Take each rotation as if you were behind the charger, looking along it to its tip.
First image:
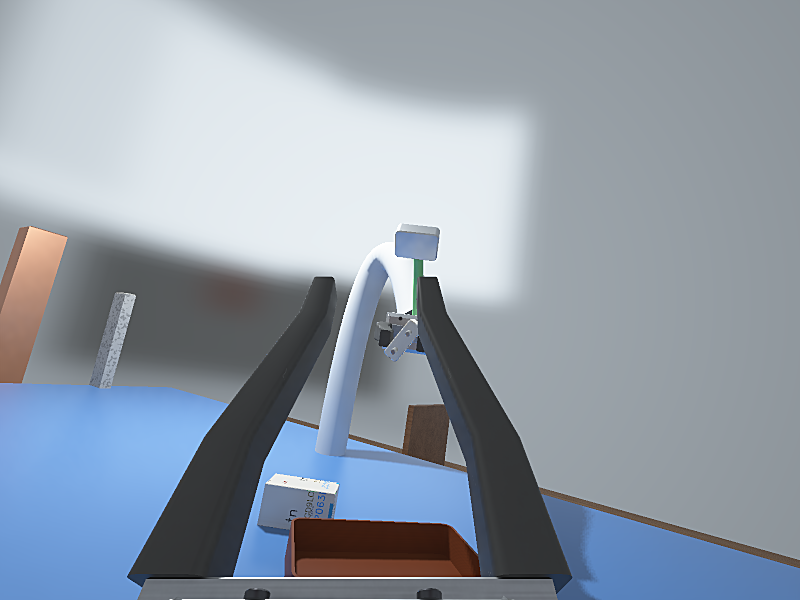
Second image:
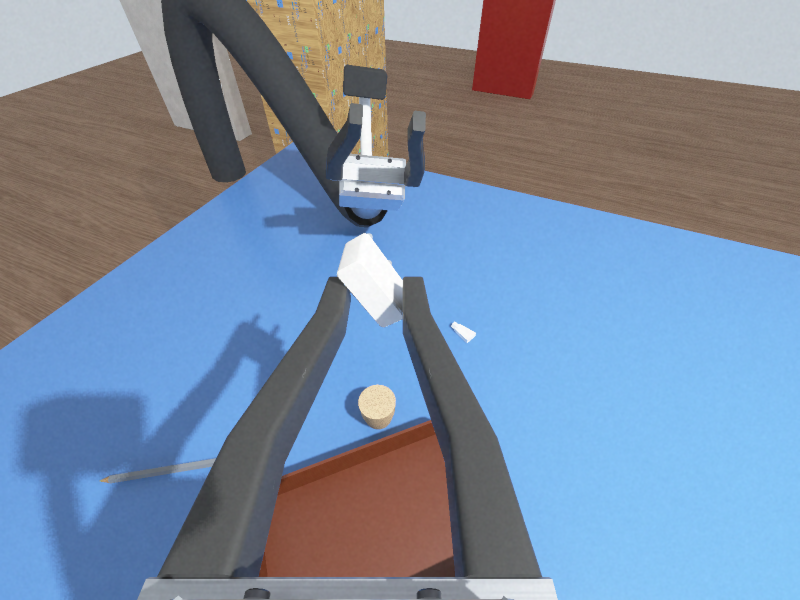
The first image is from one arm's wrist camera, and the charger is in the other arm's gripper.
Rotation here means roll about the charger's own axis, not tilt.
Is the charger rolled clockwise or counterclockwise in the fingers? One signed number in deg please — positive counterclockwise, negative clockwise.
32

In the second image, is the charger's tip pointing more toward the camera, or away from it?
Away
